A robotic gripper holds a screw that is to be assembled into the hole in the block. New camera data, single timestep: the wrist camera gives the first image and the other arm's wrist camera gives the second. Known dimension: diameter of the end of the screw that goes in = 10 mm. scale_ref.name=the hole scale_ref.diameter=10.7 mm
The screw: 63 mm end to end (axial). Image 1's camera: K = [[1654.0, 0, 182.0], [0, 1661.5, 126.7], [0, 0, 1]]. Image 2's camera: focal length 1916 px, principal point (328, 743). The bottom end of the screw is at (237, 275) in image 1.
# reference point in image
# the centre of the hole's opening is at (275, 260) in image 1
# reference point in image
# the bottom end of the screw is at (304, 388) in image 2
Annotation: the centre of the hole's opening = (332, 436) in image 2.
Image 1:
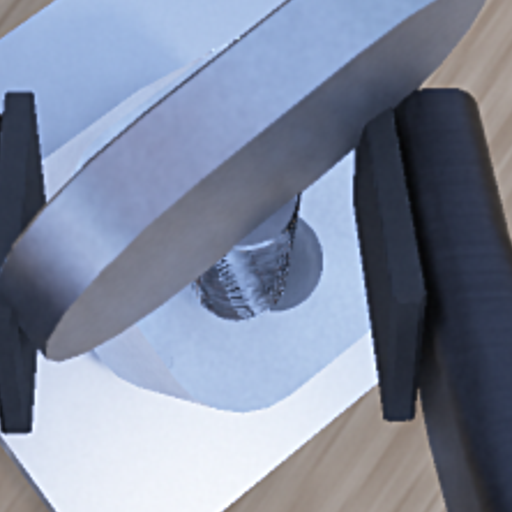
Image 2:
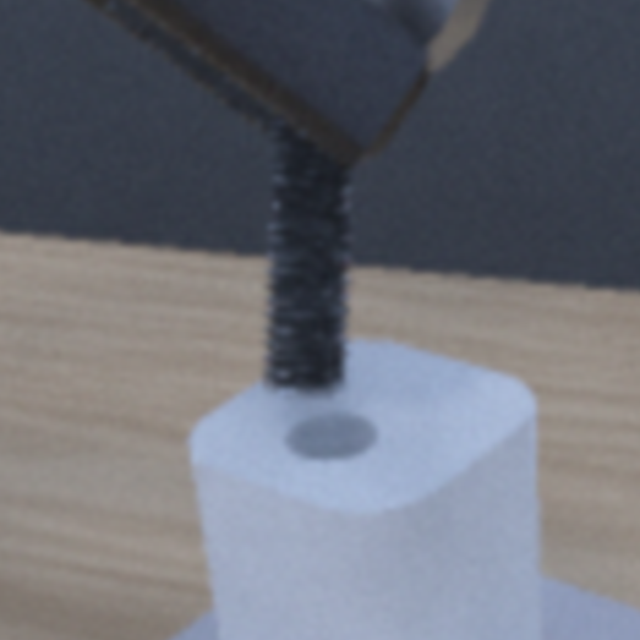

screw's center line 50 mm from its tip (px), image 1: (246, 138)
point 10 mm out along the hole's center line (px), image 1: (304, 258)
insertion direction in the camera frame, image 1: [-0.24, 0.09, 0.97]
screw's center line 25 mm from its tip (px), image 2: (312, 161)
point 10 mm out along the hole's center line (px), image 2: (324, 357)
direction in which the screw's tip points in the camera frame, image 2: [-0.04, 0.93, 0.37]
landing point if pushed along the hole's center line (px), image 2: (307, 418)
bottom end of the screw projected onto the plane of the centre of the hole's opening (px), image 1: (227, 275)

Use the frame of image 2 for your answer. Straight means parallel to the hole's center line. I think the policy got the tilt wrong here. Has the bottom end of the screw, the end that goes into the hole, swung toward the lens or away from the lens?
toward

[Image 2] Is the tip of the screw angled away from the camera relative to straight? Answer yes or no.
no

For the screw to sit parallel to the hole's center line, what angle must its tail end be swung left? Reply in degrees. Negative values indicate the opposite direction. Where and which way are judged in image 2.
8

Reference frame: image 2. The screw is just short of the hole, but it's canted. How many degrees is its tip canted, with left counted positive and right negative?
+8°

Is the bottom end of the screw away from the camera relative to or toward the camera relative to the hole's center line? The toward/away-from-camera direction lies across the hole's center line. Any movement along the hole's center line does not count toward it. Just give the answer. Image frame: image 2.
away

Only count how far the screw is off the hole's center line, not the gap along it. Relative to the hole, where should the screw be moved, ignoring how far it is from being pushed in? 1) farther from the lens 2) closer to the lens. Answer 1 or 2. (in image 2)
2
